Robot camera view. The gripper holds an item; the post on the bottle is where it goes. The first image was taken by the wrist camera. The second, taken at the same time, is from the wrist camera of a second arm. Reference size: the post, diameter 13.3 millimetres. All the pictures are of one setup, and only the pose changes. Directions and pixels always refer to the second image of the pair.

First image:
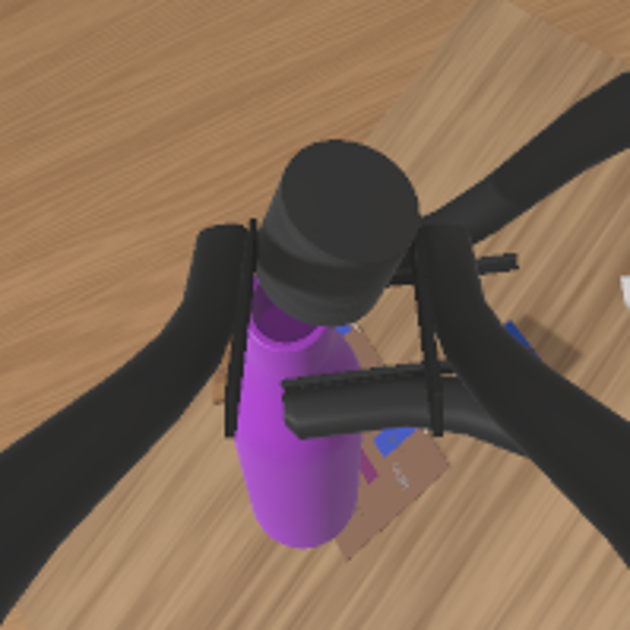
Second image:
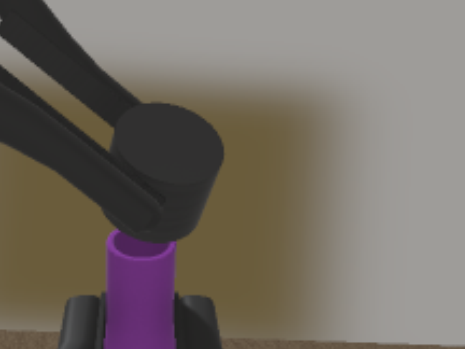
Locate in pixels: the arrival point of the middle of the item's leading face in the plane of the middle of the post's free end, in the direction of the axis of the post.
(148, 255)
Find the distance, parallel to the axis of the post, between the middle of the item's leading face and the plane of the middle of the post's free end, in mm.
12 mm

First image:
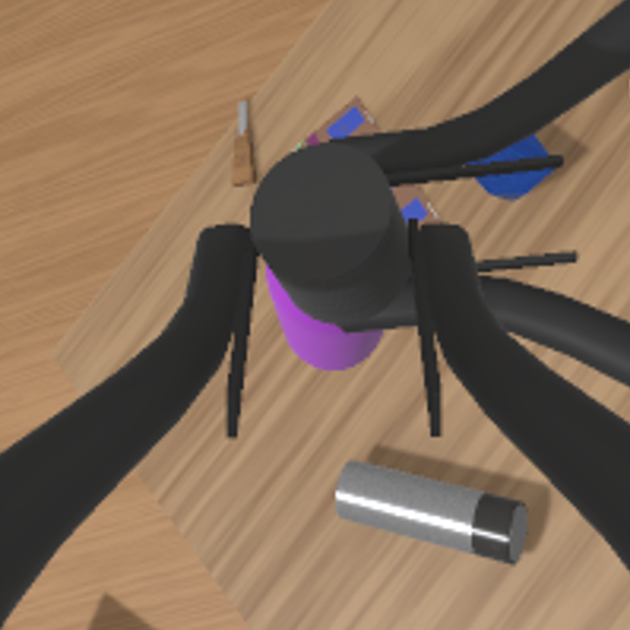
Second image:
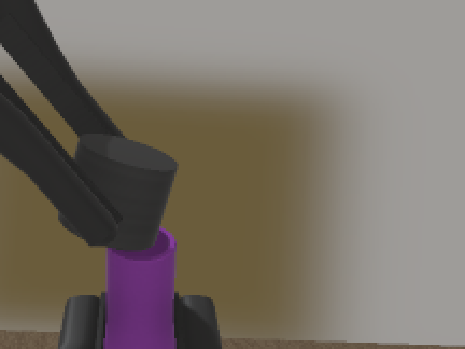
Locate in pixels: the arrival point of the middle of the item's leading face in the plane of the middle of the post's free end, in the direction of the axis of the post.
(106, 244)
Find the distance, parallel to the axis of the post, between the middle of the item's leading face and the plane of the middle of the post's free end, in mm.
4 mm
